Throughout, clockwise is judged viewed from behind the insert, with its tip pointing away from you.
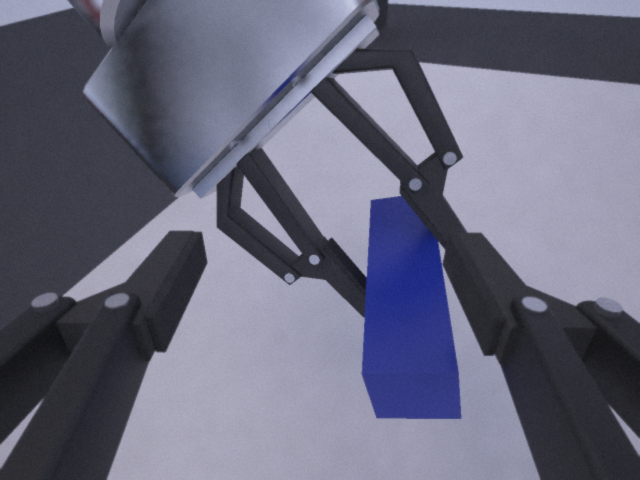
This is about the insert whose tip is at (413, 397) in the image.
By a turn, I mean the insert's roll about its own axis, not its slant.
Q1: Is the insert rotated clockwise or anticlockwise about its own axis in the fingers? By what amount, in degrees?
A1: anticlockwise, 29°
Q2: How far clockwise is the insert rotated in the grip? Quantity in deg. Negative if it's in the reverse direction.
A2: -29
